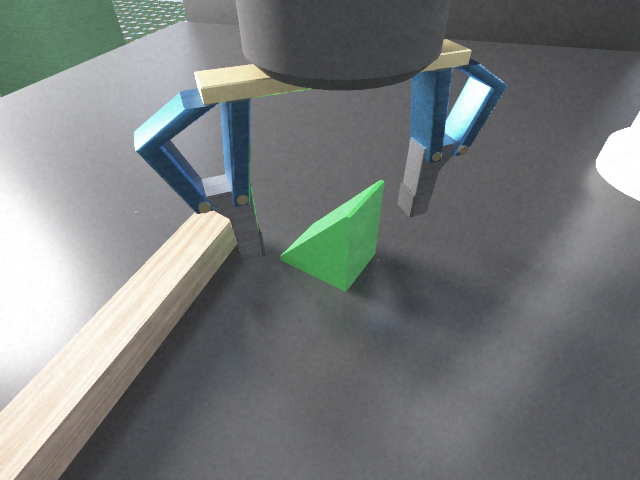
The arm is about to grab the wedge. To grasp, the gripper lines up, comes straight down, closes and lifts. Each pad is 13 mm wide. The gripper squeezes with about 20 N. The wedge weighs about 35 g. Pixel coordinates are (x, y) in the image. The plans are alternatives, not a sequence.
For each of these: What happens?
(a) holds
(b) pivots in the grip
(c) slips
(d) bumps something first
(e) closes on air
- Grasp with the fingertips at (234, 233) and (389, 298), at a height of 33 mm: e
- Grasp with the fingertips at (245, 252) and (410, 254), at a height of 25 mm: c
